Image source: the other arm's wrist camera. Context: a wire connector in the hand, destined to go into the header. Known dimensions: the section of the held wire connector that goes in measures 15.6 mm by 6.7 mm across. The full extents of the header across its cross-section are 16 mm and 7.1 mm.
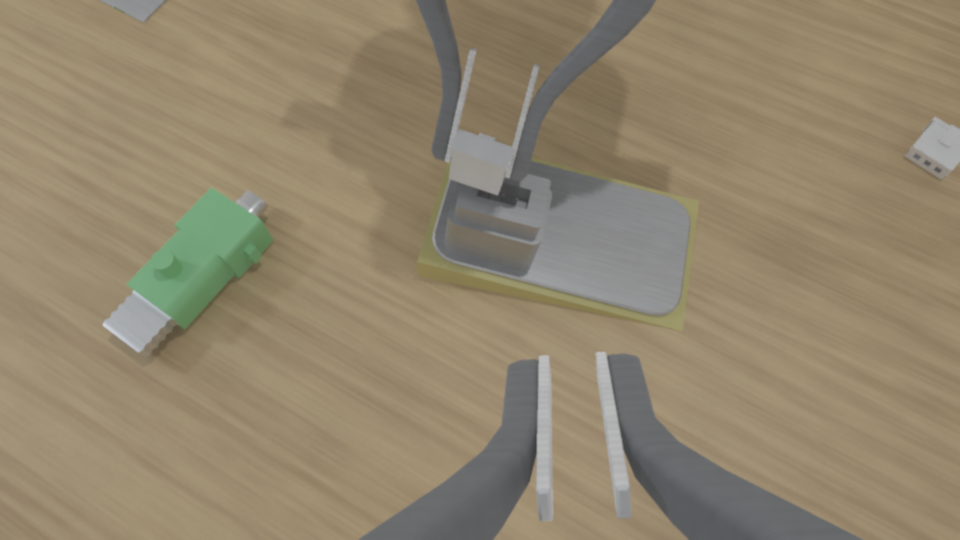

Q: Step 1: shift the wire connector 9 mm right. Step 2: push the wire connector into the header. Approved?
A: Not yet. Roll the wire connector 4° counterclockwise, as seen from its tail end. Then make that move, and guide it straight in.
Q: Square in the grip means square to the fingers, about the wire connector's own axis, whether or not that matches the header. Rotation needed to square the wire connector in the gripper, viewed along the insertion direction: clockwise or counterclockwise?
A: Counterclockwise
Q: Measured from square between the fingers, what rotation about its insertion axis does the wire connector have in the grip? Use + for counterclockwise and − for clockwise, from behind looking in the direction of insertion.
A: -4°
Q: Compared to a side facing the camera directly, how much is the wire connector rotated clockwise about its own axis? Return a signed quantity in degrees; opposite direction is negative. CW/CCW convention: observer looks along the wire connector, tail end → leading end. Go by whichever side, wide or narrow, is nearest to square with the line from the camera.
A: 8
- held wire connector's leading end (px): (476, 178)
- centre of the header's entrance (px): (504, 193)
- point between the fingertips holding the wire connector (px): (477, 168)
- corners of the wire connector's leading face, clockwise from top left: (455, 161), (504, 177), (497, 195), (448, 179)
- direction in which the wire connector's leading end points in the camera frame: [-0.10, 0.38, 0.92]
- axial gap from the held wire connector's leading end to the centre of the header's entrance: 4 mm
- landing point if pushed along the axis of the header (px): (475, 185)
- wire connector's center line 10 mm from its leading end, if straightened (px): (480, 161)
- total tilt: 1°
